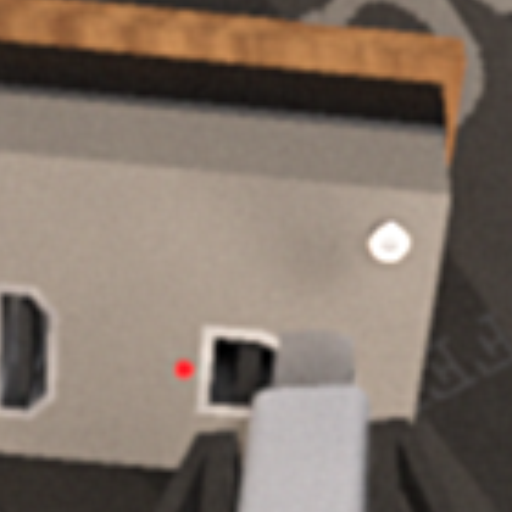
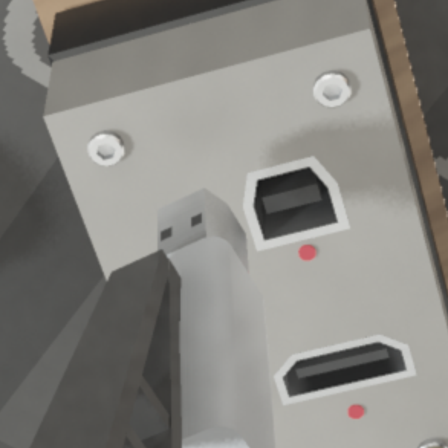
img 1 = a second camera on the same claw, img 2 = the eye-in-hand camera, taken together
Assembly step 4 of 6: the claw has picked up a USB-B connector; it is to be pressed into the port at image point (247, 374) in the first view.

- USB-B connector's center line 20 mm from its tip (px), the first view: (309, 481)
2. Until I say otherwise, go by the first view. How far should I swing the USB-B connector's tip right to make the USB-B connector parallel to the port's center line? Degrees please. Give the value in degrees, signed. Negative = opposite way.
-2.3
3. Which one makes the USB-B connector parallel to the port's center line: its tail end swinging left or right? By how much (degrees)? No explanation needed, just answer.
Right, 2.3°
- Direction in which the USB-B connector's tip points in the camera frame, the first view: [0.07, -0.57, 0.82]
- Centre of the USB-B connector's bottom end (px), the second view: (197, 222)
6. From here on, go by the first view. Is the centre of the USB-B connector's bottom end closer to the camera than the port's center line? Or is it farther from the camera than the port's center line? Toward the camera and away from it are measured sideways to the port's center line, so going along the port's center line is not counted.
Closer
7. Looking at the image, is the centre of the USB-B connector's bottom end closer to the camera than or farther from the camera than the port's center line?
Closer
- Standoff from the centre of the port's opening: 10.8 mm
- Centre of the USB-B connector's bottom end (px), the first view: (320, 362)
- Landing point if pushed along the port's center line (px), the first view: (320, 306)
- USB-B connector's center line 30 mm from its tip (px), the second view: (202, 401)
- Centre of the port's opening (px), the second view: (292, 202)
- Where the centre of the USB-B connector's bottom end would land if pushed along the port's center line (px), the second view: (197, 172)
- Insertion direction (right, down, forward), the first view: [0.03, -0.57, 0.82]
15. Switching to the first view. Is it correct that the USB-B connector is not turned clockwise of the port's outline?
Yes
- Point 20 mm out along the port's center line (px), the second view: (300, 301)
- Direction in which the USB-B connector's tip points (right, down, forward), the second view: [0.01, -0.60, 0.80]
